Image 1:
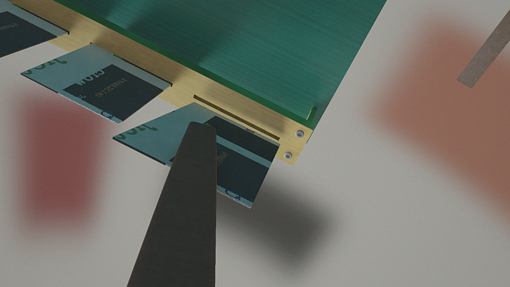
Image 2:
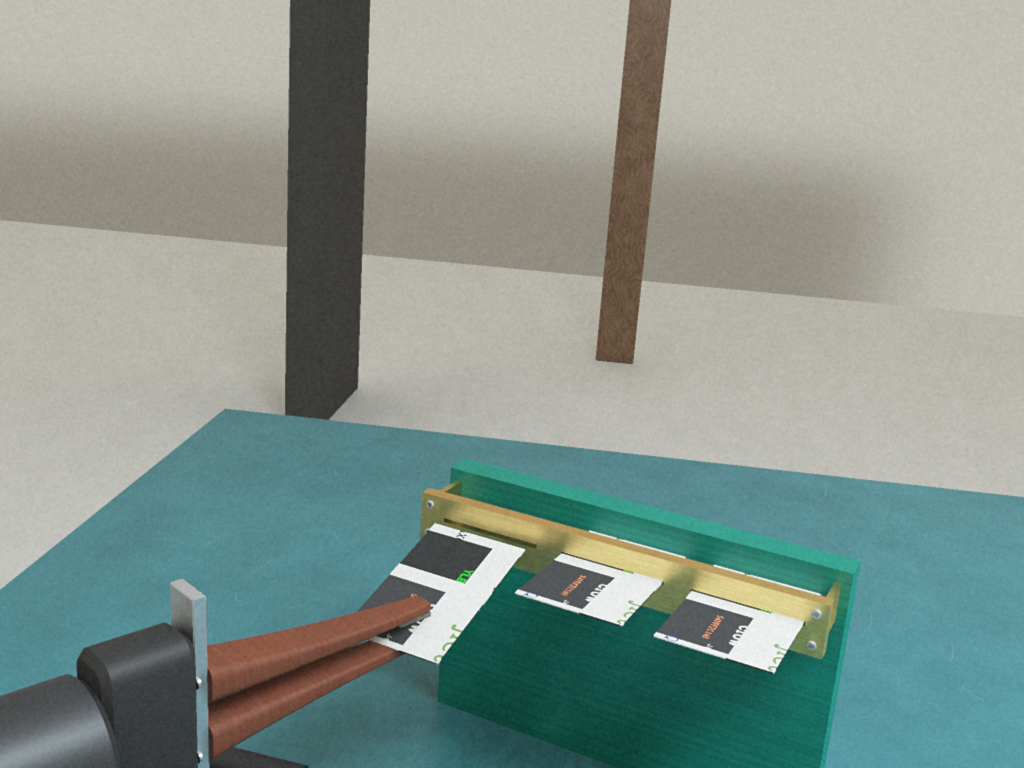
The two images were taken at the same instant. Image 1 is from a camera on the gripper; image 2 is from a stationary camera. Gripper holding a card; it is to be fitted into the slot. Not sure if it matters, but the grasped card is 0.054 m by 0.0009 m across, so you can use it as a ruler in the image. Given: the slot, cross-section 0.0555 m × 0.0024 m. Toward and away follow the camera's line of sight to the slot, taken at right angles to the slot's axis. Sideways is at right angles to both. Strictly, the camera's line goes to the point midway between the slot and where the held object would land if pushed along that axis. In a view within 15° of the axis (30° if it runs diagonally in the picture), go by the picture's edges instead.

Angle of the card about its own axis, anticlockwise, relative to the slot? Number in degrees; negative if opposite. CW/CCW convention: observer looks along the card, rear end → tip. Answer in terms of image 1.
1
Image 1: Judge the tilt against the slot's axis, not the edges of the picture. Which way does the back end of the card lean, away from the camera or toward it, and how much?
Toward the camera, 17 degrees.
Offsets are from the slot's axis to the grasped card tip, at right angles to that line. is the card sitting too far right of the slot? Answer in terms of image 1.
yes
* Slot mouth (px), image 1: (236, 117)
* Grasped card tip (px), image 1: (236, 123)
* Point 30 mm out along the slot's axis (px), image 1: (216, 142)
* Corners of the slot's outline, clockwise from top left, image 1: (194, 94), (280, 137), (278, 140), (193, 97)
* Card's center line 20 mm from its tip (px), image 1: (228, 131)
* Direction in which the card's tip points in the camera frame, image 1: [0.18, -0.25, 0.95]
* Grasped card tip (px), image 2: (479, 536)
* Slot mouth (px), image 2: (489, 533)
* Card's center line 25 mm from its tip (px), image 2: (454, 566)
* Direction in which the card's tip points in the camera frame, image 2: [0.47, -0.50, 0.73]
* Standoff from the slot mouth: 6.0 mm
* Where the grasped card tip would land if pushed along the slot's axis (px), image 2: (484, 532)
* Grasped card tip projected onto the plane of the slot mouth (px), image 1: (240, 118)
